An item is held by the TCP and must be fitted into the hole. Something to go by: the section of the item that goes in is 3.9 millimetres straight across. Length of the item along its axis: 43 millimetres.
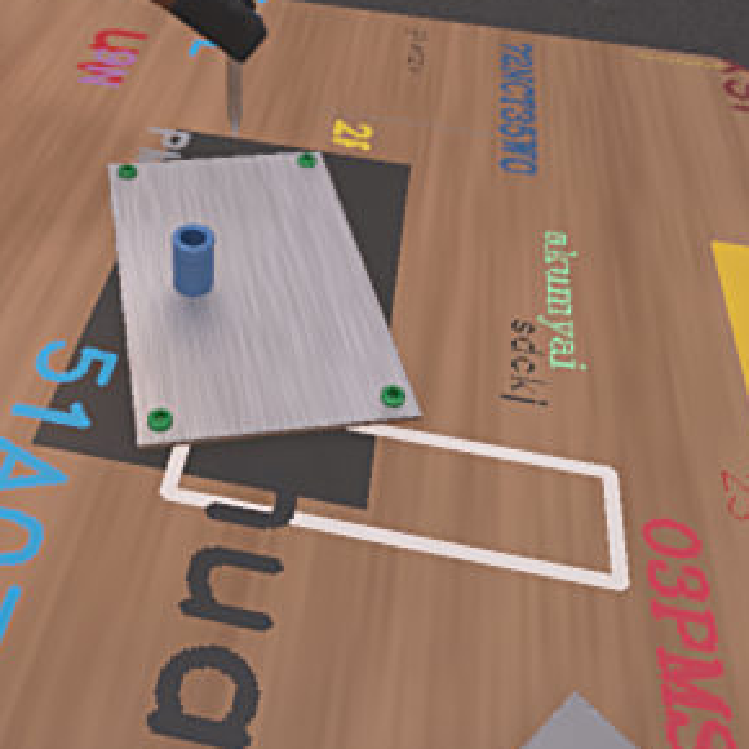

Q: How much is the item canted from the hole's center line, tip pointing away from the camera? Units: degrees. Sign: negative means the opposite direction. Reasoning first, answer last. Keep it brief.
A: If it were straight, the item would be seen about 56° from end-on
It's seen about 64° from end-on
Its rear end leans 64 - 56 = 8° away from the camera, so its tip points towards the camera
Answer: -8
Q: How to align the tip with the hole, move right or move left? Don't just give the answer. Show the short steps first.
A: Tip at (235, 136), hole at (193, 236)
Gap along the axis ≈ 22.2 mm
Pushed straight in, it lands at (231, 209)
Its miss has a component of 37.4 px right
Scale that way ≈ 3.99 px/mm
Offset = 37.4 / 3.99 = 9.4 mm
Answer: Left
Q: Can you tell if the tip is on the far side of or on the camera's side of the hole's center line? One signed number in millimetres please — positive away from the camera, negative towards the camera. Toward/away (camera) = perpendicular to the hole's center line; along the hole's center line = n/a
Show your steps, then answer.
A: Tip at (235, 136), hole at (193, 236)
Gap along the axis ≈ 22.2 mm
Pushed straight in, it lands at (231, 209)
Its miss has a component of 27.7 px away from the camera
Scale that way ≈ 2.53 px/mm
Offset = 27.7 / 2.53 = 10.9 mm
Answer: 10.9
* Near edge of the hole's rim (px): (193, 244)
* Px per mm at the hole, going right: 4.1
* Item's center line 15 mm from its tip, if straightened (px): (237, 81)
